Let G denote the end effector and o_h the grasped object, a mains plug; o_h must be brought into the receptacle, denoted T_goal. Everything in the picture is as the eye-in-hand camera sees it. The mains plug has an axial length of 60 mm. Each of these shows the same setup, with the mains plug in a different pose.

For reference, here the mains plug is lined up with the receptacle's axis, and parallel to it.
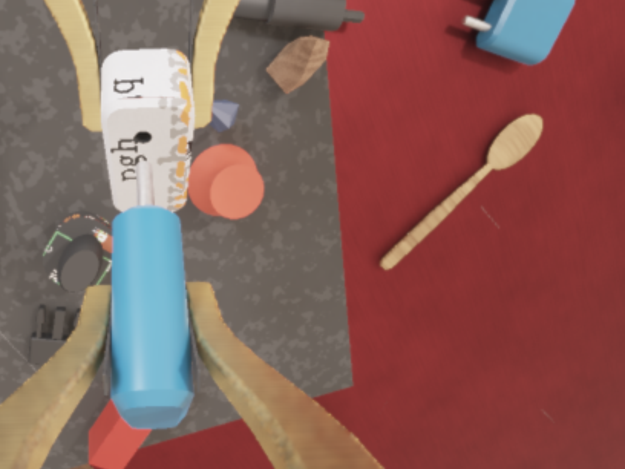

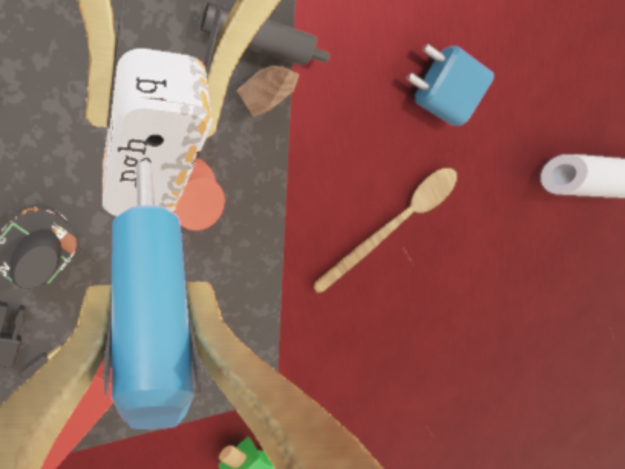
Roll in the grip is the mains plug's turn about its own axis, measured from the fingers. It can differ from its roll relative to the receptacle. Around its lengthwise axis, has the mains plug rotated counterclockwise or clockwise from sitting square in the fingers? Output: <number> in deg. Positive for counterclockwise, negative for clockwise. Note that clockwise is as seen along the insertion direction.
0
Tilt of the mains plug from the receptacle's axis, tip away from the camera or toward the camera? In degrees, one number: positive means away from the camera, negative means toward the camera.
0
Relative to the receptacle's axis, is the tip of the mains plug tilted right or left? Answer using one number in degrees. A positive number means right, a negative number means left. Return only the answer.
0
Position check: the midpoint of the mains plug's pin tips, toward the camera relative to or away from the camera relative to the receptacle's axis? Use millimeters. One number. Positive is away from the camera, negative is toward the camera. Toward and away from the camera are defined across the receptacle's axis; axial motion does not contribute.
1.8
